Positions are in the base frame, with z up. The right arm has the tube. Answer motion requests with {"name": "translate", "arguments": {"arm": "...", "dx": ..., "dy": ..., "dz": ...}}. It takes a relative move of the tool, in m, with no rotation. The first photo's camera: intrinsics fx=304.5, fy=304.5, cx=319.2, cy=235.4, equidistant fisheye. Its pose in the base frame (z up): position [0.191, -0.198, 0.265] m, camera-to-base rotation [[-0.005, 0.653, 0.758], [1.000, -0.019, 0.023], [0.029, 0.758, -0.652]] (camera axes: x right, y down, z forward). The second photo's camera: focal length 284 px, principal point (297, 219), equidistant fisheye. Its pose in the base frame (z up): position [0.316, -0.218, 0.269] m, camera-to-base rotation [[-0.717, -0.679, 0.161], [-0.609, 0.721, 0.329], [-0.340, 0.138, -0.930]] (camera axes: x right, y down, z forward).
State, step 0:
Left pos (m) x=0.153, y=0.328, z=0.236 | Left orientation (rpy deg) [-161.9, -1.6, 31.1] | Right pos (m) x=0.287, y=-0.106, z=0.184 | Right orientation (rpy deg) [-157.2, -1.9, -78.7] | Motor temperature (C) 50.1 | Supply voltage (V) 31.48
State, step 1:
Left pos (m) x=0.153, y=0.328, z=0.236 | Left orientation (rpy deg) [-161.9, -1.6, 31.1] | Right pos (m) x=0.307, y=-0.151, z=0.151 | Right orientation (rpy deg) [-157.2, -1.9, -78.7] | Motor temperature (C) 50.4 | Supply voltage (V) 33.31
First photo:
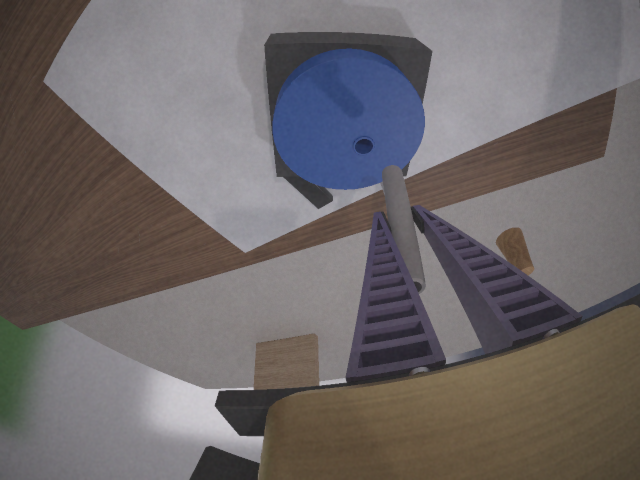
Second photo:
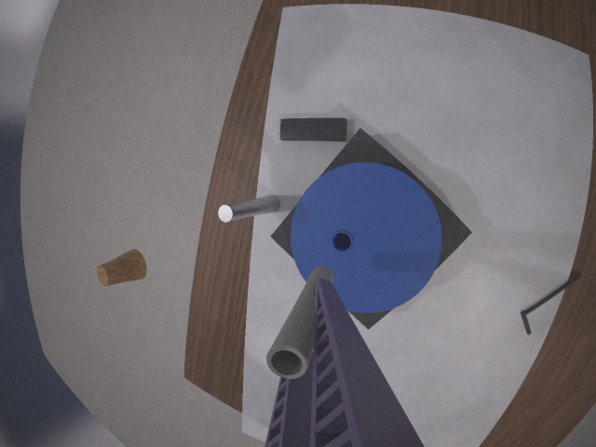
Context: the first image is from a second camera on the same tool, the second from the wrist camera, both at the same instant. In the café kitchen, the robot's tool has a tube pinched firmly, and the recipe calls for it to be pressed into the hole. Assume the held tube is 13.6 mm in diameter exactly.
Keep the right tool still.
{"name": "translate", "arguments": {"arm": "right", "dx": 0.000, "dy": 0.000, "dz": 0.000}}
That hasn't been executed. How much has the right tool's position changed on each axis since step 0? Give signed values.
x=0.020, y=-0.045, z=-0.033
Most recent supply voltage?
33.31 V
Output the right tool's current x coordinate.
0.307 m
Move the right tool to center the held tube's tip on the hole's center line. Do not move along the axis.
{"name": "translate", "arguments": {"arm": "right", "dx": 0.006, "dy": -0.012, "dz": 0.000}}
